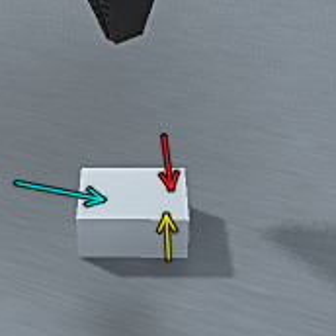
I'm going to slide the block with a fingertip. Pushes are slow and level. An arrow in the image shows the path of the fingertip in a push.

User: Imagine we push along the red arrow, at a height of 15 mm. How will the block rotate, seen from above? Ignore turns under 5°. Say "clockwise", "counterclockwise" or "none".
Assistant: clockwise
